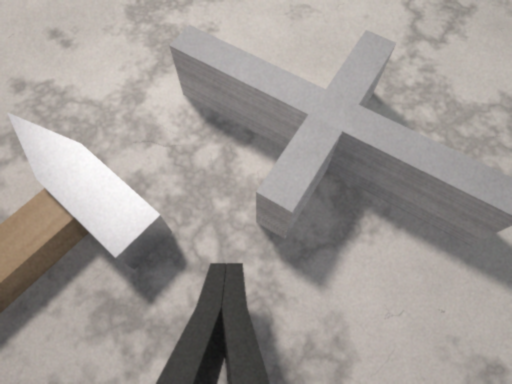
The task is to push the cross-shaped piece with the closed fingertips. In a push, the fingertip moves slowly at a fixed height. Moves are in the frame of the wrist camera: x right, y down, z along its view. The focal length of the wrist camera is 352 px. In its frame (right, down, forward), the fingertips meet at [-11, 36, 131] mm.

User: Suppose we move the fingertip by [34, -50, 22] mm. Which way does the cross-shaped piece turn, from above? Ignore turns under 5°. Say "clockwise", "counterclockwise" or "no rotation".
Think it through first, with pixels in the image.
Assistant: The push goes from [227, 288] to [310, 160].
In the image, it goes mostly up.
The center of mass is at [326, 132]. Projected to the push's height, it's at [324, 136].
The push's line passes through the center of mass.
Pushing up, through the center of mass, slides it with almost no turn.
Answer: no rotation
